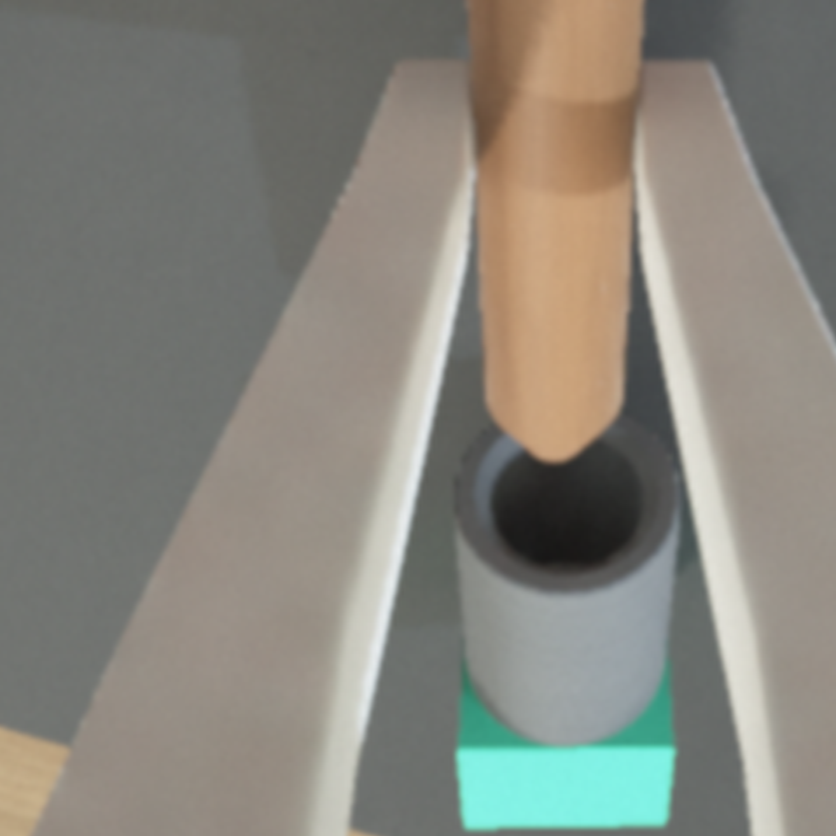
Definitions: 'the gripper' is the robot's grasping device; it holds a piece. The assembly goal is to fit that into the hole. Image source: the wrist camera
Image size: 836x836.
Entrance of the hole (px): [567, 490]
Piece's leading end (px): [554, 435]
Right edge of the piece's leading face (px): [583, 435]
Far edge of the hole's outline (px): [567, 425]
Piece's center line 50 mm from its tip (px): [554, 147]
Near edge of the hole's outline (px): [567, 561]
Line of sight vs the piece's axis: 34.0°
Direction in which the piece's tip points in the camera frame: [-0.03, 0.73, 0.68]
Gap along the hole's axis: 12 mm
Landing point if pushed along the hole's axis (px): [554, 490]
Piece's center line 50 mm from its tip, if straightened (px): [554, 147]
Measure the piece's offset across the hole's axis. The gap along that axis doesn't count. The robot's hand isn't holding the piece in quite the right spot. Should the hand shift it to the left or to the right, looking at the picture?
It should shift it to the right.
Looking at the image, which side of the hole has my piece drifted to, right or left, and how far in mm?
Left, 2 mm
